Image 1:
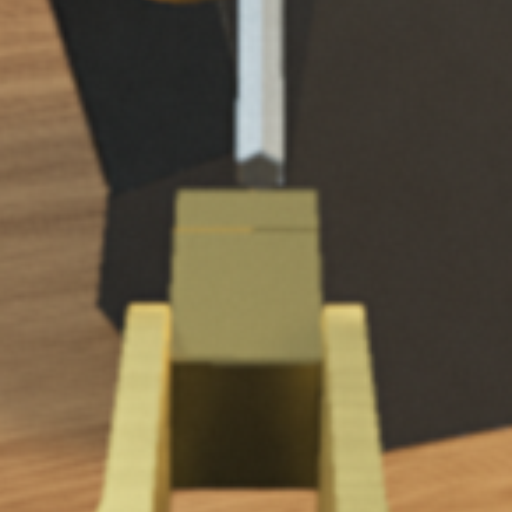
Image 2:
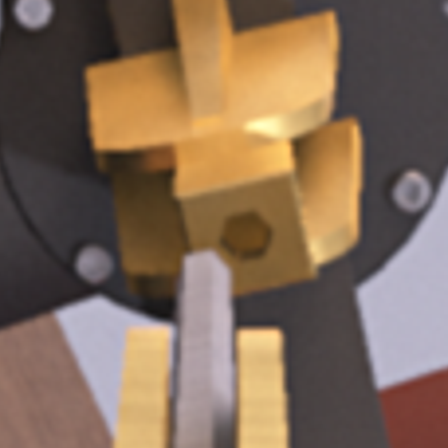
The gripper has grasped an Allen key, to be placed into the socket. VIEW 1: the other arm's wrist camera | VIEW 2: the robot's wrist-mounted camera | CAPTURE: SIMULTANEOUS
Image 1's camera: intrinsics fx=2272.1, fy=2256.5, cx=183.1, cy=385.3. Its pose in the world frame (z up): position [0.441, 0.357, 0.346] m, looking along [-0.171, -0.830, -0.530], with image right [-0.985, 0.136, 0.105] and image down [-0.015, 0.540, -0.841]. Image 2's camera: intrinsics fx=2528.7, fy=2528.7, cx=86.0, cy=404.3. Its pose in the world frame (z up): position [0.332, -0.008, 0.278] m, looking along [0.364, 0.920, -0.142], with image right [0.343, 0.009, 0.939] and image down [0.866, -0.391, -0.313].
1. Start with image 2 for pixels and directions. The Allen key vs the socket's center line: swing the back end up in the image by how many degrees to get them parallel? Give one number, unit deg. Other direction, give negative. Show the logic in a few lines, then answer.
Tip at (203, 274)
50 mm back along its center line: (201, 424)
If it were straight, that would be at (200, 424)
The difference has a component of 0.6 px up in the image
At about 15.28 px/mm, that's 0.6 / 15.28 = 0.0 mm
Its back end leans asin(0.0 / 50) = 0° that way
Final answer: 0
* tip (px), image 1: (260, 173)
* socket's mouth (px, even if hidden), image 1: (246, 251)
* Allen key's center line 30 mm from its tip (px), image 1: (260, 27)
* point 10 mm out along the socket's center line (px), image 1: (246, 190)
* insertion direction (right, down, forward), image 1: [-0.03, 0.54, -0.84]
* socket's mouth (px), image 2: (246, 236)
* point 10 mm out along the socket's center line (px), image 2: (247, 257)
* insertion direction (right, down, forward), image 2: [0.05, -0.24, 0.97]
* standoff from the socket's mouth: 19.7 mm
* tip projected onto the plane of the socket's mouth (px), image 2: (204, 233)
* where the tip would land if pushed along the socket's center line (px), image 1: (260, 292)
